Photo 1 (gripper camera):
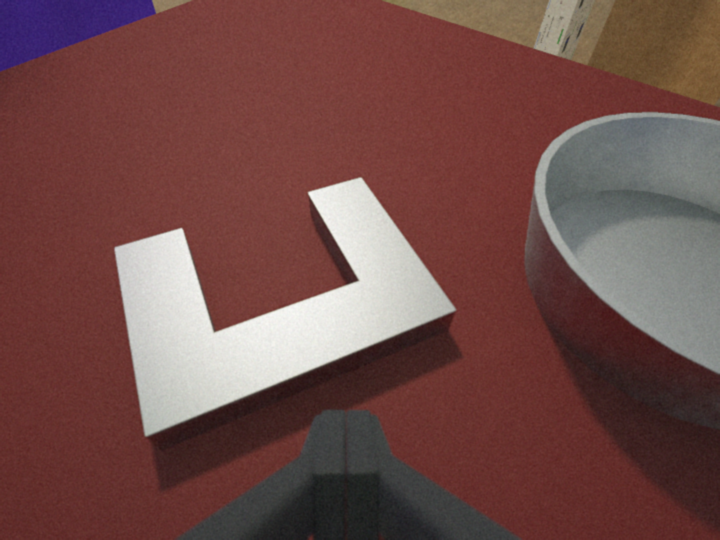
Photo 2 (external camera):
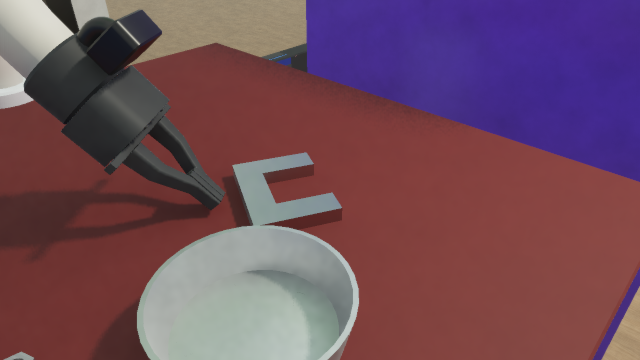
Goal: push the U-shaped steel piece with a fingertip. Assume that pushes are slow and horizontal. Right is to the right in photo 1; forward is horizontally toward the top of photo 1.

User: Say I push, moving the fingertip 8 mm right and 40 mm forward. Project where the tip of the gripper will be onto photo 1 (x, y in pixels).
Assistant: (371, 321)

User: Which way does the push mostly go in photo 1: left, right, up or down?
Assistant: up

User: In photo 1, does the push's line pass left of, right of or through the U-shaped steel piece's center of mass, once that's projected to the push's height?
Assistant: Right of it

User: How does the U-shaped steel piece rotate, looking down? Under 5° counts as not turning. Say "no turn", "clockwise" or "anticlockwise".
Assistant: anticlockwise

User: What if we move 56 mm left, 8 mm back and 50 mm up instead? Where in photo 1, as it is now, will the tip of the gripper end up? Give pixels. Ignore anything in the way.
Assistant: (54, 392)

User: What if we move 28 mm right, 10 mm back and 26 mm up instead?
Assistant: (463, 444)
